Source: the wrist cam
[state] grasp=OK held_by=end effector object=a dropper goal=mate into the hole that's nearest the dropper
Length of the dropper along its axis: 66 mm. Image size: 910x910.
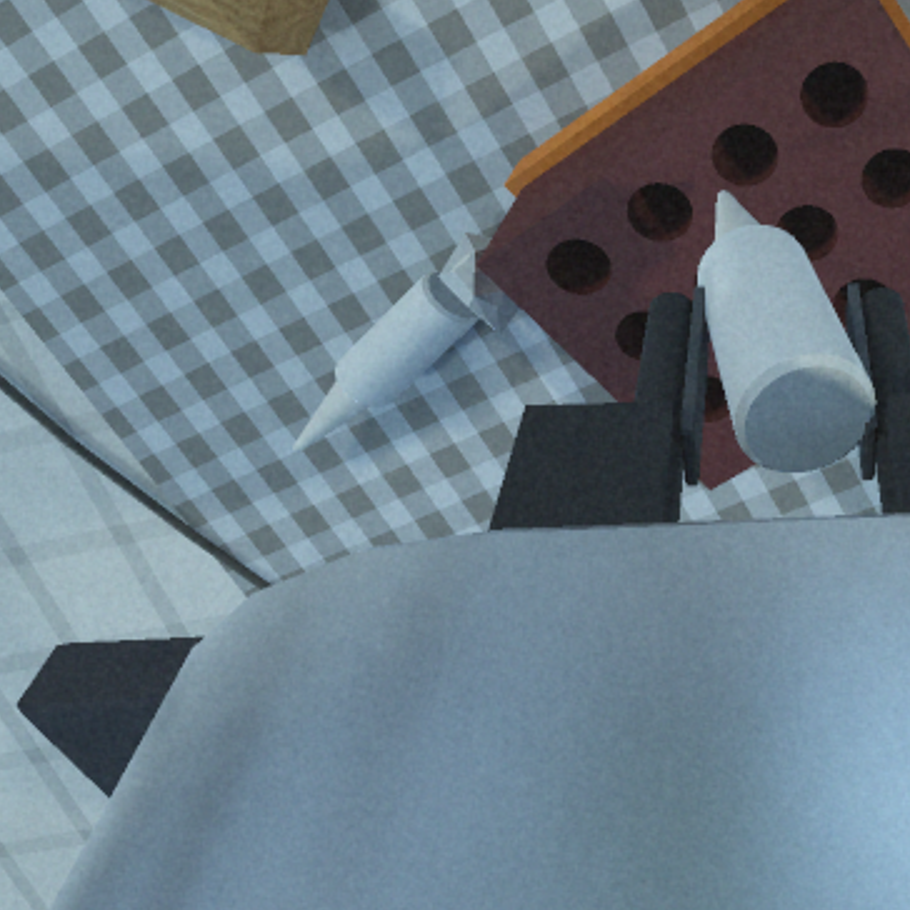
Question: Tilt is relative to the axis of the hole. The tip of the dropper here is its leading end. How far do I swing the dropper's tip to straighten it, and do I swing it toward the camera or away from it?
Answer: 3°, toward the camera
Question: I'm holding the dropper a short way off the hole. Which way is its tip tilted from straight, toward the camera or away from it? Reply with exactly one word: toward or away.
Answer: away
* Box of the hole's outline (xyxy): [711, 124, 778, 186]
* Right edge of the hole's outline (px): (778, 158)
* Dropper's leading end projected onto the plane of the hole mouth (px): (725, 176)
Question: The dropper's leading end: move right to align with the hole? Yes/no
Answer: Yes
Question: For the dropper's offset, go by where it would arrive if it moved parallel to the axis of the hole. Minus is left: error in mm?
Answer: -3.2 mm
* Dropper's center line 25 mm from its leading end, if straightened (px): (716, 264)
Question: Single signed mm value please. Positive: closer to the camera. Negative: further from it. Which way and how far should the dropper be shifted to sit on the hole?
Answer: 4.5
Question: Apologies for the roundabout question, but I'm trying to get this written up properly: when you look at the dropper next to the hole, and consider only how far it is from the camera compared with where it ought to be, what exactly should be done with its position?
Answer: Move it closer to the camera
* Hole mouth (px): (745, 155)
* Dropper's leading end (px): (723, 196)
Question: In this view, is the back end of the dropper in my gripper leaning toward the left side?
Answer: No
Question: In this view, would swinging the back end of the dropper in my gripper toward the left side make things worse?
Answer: No
